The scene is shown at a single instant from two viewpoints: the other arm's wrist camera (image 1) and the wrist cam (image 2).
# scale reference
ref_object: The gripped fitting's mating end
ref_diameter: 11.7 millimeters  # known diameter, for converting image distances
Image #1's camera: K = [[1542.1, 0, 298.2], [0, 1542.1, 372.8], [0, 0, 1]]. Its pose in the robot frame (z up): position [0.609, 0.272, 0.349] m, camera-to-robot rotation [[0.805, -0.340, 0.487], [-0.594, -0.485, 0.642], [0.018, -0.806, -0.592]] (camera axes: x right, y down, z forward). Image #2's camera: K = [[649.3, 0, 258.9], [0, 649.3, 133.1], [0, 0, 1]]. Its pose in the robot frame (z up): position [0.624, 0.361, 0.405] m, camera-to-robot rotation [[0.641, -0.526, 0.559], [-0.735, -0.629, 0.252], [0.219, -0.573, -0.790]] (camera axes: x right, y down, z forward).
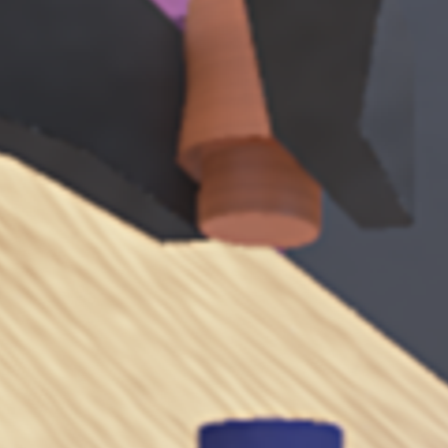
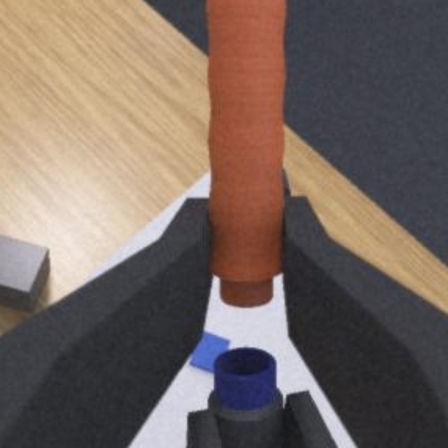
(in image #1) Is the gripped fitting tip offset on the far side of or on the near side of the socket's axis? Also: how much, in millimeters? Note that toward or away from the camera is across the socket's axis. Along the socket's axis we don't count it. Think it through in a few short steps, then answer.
Image #1: tip at [259, 231], socket at [270, 426]
Image #2: tip at [246, 298], socket at [244, 361]
Let g be the gap along the axis, d the offset away from image #1's camera, and s the offset to the right in image #1
s ≈ -1.1 mm
In image #1 it looks 18.8 mm out along the axis: 0.99 g - 0.13 d = 18.8
In image #2 it looks 13.1 mm out along the axis: 0.87 g + 0.47 d + 0.14 s = 13.1
Solving: g = 18.3 mm, d = -5.6 mm
Answer: Near side, 5.6 mm

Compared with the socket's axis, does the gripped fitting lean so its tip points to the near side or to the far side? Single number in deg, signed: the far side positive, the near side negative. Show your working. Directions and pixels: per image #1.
Tip at [259, 231]
10 mm back along its center line: [263, 133]
If it were straight, that would be at [260, 132]
The difference has a component of 1.6 px to the far side
At about 3.26 px/mm, that's 1.6 / 3.26 = 0.5 mm
Its back end leans asin(0.5 / 10) = 3° that way, so its tip points to the near side
Answer: -3
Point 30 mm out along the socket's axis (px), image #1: [271, 132]
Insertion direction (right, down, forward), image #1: [0.00, 0.99, -0.16]
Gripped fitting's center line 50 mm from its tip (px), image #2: [246, 68]
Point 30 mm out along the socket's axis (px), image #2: [243, 237]
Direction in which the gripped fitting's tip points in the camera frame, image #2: [0.00, 0.99, 0.12]
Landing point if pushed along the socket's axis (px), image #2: [247, 374]
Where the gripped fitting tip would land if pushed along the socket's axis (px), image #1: [259, 418]
